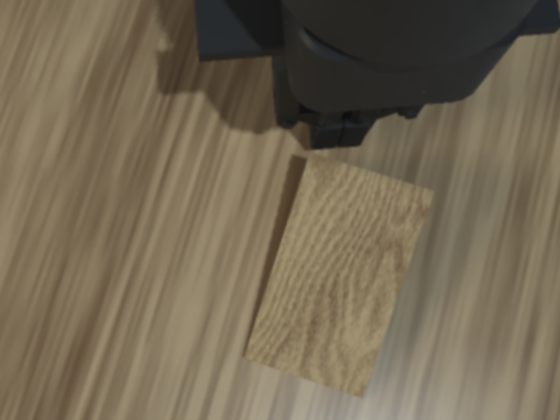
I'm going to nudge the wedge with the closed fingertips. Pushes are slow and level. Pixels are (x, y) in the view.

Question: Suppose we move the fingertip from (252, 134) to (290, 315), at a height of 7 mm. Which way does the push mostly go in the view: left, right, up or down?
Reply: down

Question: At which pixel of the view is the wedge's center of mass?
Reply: (343, 252)

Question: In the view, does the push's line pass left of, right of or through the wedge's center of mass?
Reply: Left of it

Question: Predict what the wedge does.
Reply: It slides, and turns counterclockwise by about 20° (seen from above).
